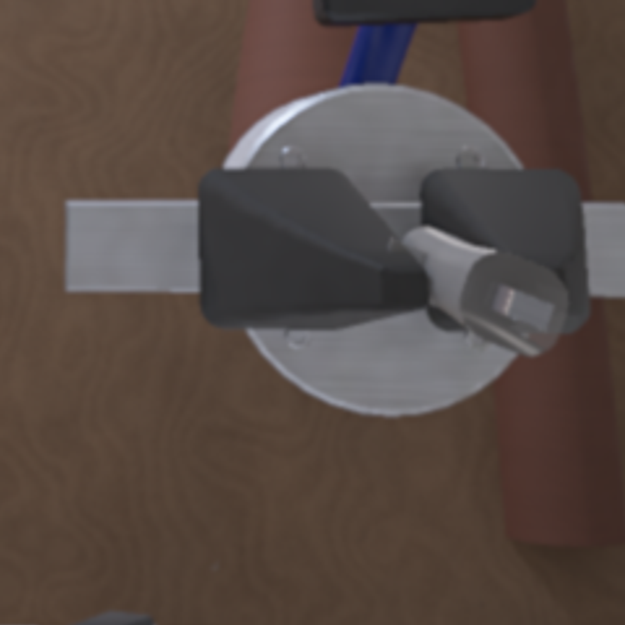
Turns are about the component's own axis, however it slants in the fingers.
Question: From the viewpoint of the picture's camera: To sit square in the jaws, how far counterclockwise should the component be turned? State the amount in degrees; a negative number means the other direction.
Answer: +22
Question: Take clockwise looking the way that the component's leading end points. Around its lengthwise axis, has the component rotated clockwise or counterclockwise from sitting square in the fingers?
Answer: Counterclockwise
